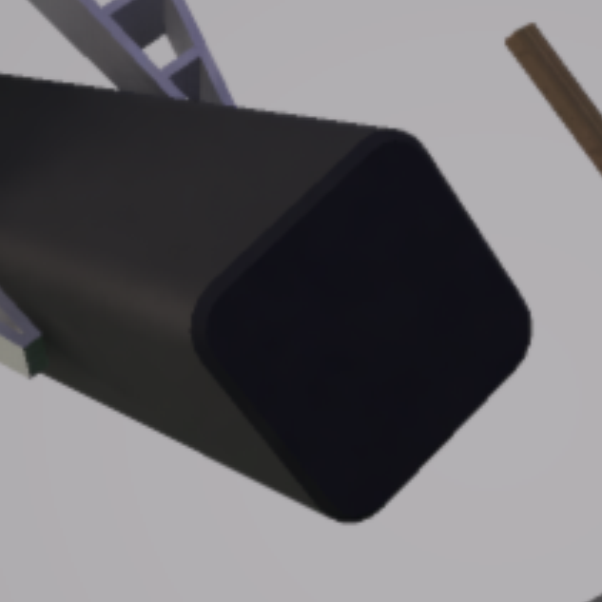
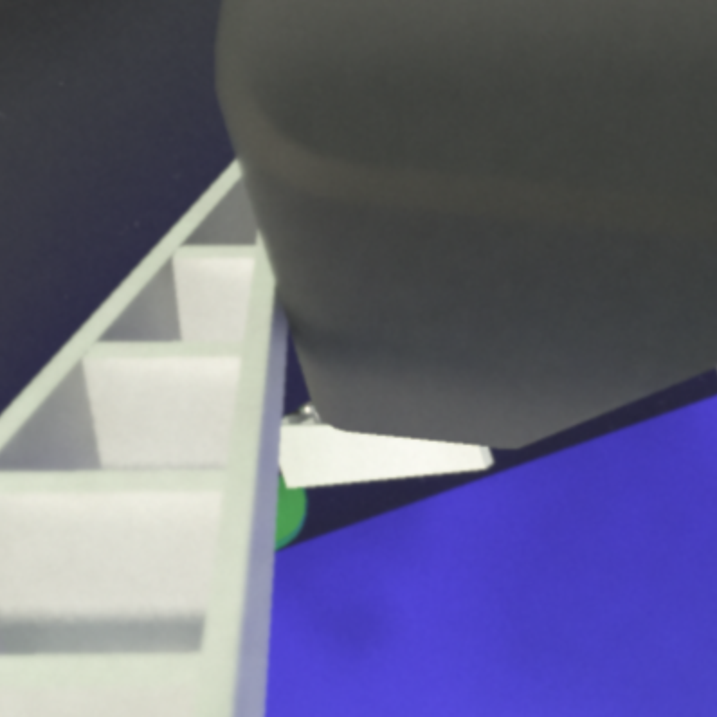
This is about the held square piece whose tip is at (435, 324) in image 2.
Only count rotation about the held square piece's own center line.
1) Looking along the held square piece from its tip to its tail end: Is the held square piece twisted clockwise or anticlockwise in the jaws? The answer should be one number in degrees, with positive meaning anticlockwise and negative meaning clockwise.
6.5

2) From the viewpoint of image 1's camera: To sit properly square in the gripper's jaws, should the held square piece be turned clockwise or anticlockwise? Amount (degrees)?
6.5° clockwise
